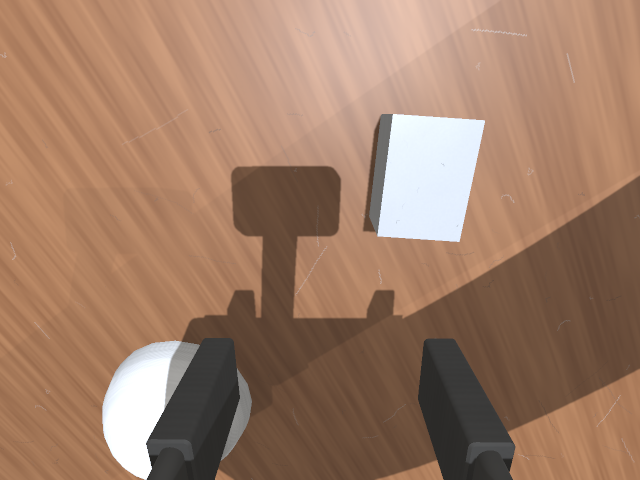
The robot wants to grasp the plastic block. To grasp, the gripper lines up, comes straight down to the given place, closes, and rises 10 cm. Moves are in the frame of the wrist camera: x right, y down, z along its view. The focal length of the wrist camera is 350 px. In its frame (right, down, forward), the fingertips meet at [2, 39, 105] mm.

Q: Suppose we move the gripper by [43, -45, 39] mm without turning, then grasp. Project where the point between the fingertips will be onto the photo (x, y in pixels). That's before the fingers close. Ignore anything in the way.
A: [430, 225]

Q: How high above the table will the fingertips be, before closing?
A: 9 mm

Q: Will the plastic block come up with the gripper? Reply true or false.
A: true

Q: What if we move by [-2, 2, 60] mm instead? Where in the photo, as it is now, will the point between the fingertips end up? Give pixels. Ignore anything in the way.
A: [321, 326]

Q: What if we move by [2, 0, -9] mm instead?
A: [336, 382]
